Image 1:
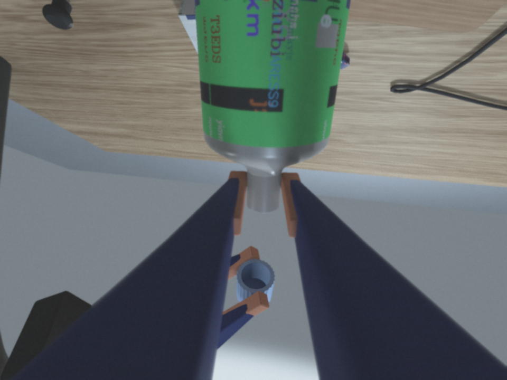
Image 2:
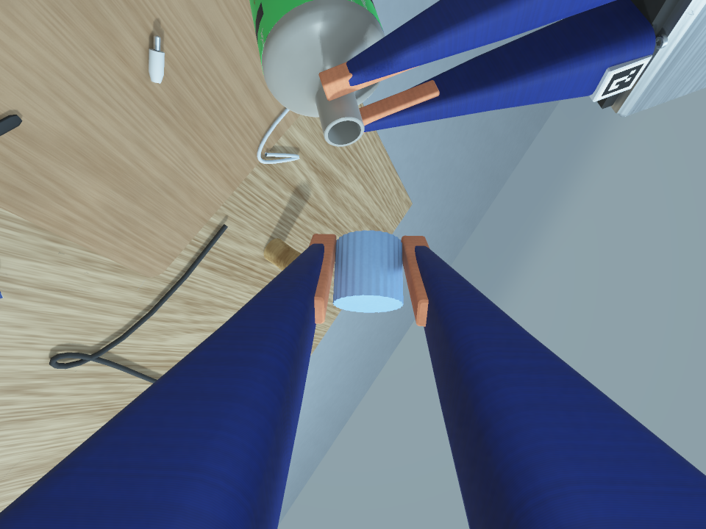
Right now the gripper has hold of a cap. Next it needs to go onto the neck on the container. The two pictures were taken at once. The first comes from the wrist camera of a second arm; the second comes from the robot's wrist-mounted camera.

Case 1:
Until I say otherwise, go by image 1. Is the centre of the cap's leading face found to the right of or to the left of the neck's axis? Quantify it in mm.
left, 2 mm
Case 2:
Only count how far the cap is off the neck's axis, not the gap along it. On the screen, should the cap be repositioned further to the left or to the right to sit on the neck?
It should be repositioned further to the right.
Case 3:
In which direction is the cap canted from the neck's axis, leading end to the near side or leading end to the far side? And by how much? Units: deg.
near side, 14.2 degrees
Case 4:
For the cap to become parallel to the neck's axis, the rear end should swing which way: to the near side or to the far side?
near side
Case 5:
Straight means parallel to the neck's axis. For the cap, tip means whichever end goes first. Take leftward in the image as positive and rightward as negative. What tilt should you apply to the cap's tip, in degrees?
2.3°
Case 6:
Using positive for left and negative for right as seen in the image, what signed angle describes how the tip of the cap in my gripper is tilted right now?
-2.3°
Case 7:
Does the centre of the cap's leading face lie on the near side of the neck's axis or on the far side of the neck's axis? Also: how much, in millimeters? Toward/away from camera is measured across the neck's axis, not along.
far side, 2 mm
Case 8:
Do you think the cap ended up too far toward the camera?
No
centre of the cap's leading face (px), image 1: [255, 275]
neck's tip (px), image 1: [263, 204]
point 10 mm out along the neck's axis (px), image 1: [262, 221]
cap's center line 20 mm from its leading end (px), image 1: [254, 292]
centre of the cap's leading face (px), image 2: [368, 244]
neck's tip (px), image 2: [344, 133]
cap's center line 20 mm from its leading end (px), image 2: [367, 303]
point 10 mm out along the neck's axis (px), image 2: [350, 154]
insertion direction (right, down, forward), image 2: [-0.22, -0.91, 0.35]
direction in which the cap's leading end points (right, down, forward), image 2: [0.03, -0.94, 0.35]
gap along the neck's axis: 48 mm
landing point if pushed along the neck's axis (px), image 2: [338, 130]
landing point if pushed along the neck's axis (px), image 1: [258, 202]
